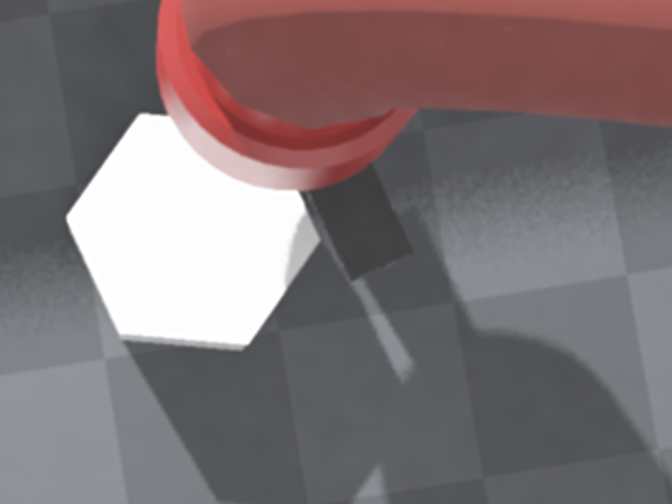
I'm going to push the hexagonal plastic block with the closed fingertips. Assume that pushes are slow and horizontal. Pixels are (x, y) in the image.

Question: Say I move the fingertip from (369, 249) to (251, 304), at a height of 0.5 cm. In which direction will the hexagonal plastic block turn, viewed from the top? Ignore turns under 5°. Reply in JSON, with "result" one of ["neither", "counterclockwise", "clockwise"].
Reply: {"result": "clockwise"}
